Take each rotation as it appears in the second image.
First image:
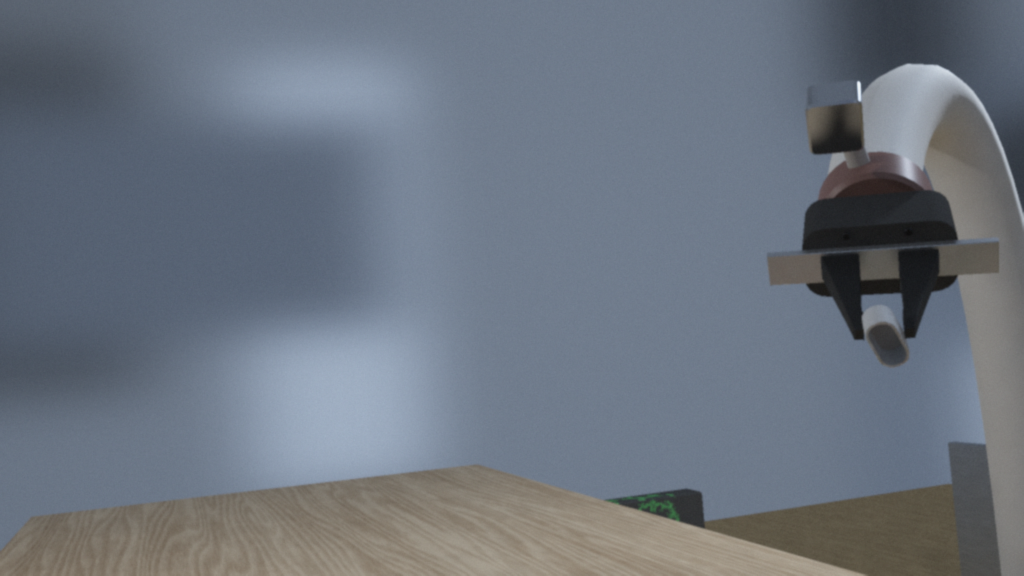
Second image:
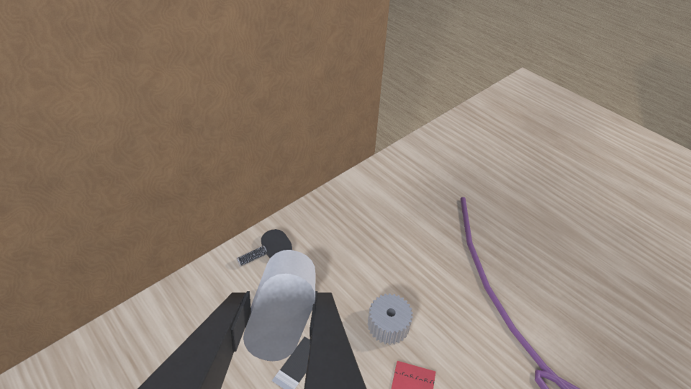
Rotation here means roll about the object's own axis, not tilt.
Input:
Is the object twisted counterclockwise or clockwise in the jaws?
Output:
clockwise
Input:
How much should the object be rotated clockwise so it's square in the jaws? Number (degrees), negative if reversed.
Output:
-22.0
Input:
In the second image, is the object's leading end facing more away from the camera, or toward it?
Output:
away
